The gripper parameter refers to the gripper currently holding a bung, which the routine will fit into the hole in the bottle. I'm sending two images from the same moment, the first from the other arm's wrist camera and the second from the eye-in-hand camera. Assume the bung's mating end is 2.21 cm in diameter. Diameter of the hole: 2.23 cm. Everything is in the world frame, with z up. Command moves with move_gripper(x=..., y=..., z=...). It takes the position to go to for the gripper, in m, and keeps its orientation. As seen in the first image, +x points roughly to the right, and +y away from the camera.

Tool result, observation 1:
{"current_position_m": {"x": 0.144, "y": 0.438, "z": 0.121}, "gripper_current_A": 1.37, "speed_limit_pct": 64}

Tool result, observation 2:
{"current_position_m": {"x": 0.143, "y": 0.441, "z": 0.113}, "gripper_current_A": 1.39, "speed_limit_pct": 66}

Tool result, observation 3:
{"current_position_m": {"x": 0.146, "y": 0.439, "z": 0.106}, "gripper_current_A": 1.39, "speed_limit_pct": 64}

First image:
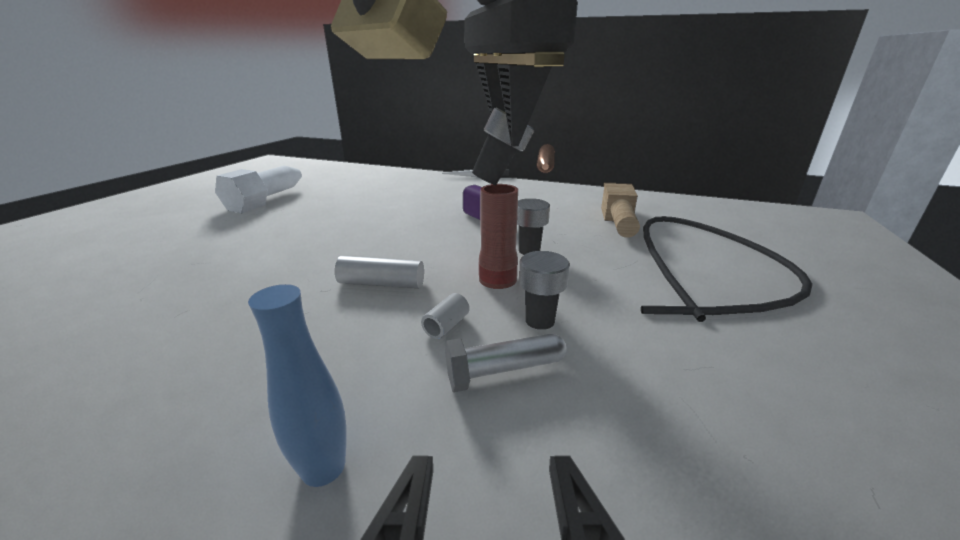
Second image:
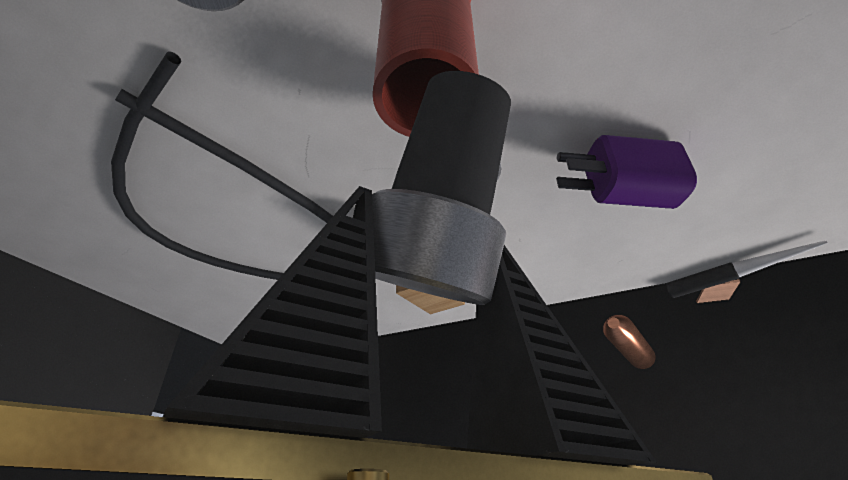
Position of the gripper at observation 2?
{"x": 0.143, "y": 0.441, "z": 0.113}

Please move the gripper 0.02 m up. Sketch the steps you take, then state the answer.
Now at {"x": 0.146, "y": 0.439, "z": 0.106}
Move by {"x": 0.000, "y": 0.000, "z": 0.020}
x: 0.146 + 0.000 = 0.146
y: 0.439 + 0.000 = 0.439
z: 0.106 + 0.020 = 0.126
Final answer: move_gripper(x=0.146, y=0.439, z=0.126)
